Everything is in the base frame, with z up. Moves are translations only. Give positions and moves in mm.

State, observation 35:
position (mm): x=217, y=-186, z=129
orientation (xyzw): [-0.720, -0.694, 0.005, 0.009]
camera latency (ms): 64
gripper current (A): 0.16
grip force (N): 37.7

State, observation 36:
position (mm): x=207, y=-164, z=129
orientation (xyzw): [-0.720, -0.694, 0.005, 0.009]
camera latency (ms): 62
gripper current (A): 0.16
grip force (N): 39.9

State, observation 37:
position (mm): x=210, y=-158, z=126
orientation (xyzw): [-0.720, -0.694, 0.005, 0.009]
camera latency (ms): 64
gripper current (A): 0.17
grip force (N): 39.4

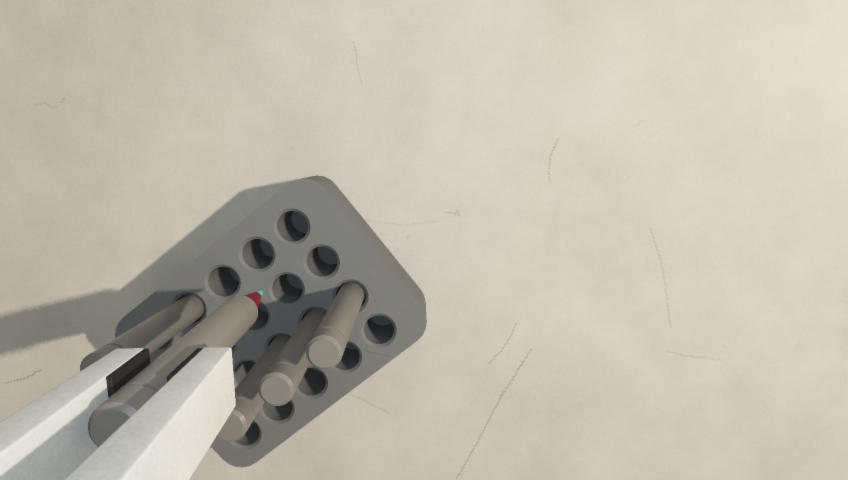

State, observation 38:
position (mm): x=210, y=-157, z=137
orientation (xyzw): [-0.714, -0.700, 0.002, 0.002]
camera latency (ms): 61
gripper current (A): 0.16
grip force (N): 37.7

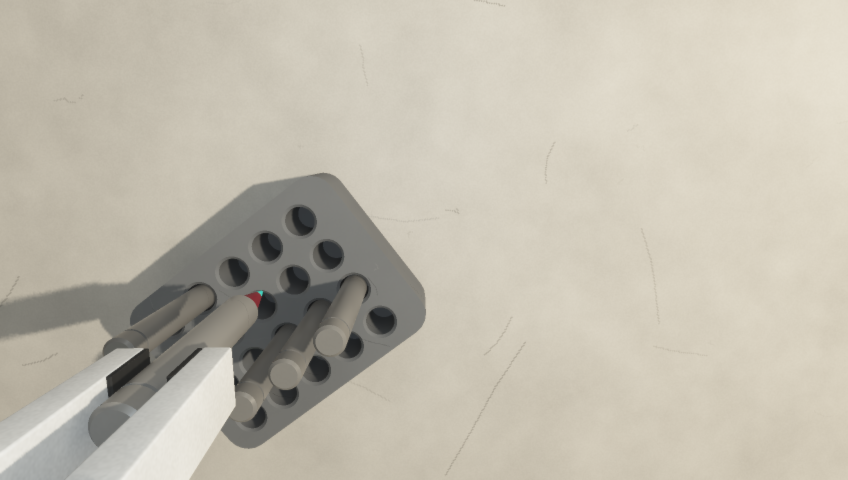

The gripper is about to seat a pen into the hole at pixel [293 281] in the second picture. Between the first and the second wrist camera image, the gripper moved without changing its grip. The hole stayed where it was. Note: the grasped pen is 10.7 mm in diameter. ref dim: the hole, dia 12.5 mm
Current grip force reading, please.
37.7 N
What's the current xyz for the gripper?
x=210, y=-157, z=137
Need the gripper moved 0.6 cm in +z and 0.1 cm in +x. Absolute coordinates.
x=211, y=-157, z=143
